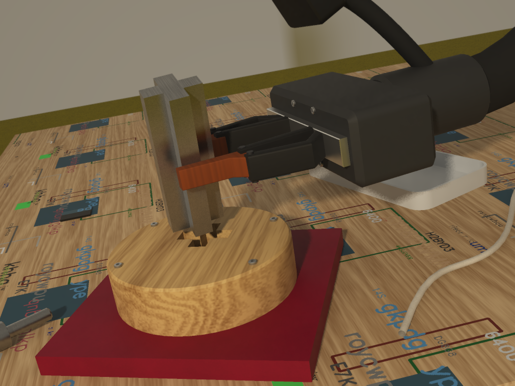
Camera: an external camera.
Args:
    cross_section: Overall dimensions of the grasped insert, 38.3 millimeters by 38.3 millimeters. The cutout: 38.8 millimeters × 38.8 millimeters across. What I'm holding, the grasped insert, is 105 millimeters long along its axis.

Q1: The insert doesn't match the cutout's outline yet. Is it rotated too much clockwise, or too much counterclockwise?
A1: It's rotated too much counterclockwise.
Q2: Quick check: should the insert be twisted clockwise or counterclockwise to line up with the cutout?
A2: clockwise
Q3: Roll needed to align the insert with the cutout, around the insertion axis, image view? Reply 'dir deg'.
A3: cw 34
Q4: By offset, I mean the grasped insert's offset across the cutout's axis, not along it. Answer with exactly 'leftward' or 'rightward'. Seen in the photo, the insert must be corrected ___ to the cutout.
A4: rightward
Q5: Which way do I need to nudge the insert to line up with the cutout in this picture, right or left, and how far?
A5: Right, 4.0 mm
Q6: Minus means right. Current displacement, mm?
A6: 4.0 mm
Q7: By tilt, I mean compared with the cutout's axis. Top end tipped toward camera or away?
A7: toward
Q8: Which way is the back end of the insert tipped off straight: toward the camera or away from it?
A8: The back end is tipped toward the camera.
